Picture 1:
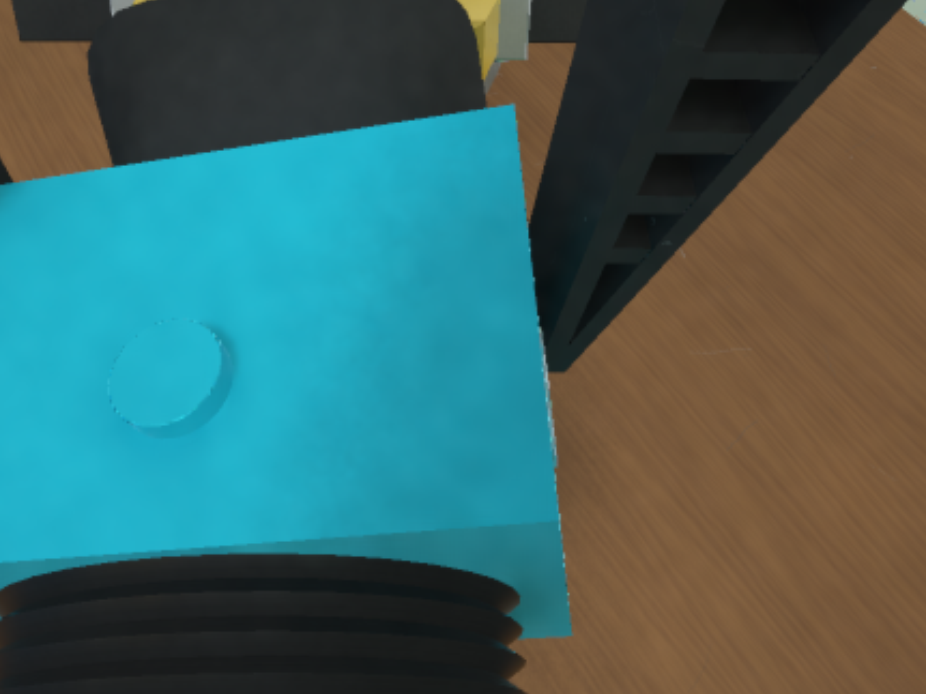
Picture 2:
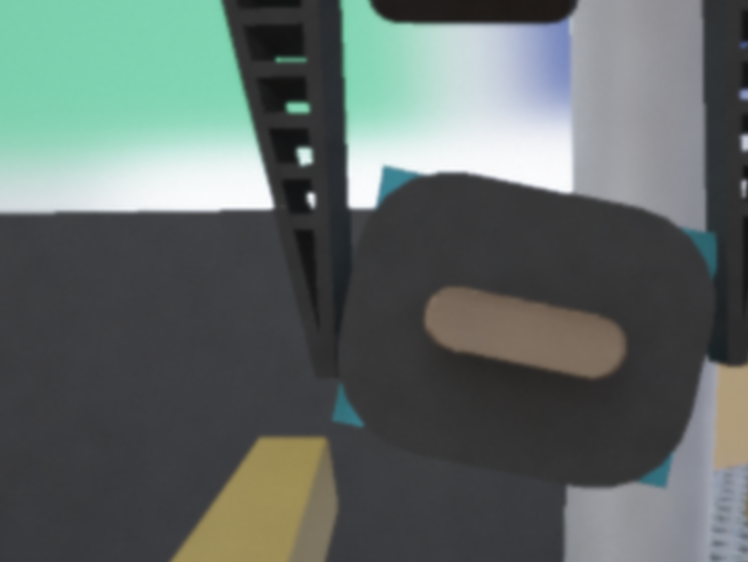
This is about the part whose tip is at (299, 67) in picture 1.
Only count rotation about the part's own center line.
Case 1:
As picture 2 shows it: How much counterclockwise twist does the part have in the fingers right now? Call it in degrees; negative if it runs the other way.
-13
